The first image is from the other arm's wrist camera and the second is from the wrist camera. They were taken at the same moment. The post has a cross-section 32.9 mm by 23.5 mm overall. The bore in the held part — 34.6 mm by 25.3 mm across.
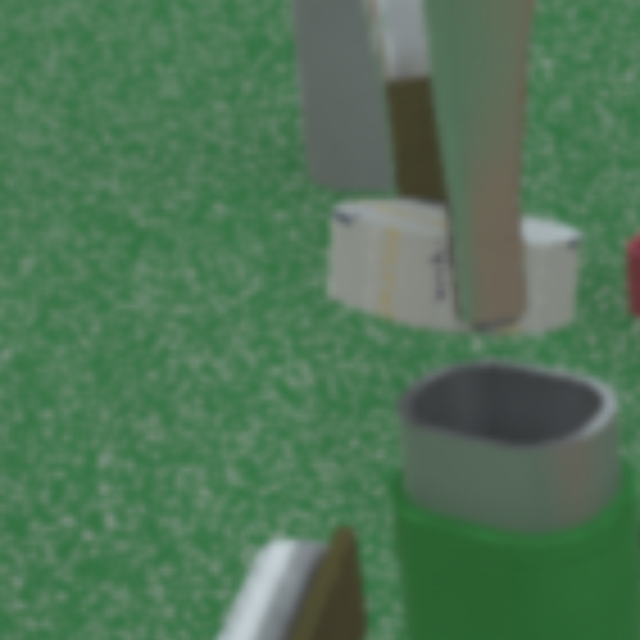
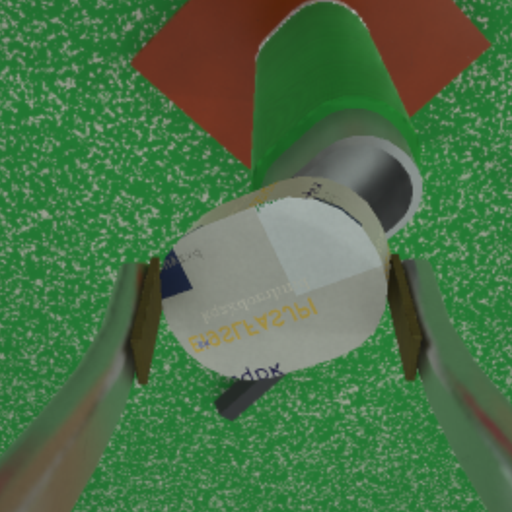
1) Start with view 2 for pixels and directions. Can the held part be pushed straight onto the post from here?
Not yet. Tilt the held part's back end 10° to the right and 13° away from the viewer, pivoting on its leading end. Roll it 19° anticlockwise, as seen from its back end. Move the held part 11.8 mm to the right and 3.7 mm toward the viewer. Then guide it straight on.
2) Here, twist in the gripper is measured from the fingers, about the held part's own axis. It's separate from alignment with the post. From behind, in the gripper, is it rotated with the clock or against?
against
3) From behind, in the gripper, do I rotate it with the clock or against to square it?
with
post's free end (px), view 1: [506, 402]
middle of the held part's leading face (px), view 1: [449, 306]
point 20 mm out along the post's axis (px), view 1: [496, 279]
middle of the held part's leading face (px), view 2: [283, 265]
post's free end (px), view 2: [341, 209]
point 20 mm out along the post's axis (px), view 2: [352, 267]
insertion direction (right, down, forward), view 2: [0.00, -0.40, 0.92]
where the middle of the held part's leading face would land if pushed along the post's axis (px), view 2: [282, 231]
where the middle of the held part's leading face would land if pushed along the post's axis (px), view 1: [456, 375]
